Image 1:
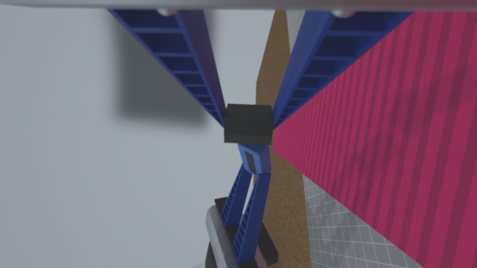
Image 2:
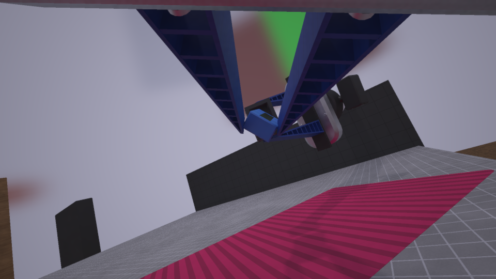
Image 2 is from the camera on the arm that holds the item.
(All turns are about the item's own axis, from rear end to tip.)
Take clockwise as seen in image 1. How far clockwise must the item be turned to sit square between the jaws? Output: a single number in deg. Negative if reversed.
25
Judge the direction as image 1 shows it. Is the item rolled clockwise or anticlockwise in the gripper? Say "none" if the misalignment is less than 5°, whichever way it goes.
Anticlockwise
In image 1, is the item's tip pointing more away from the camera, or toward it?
Toward
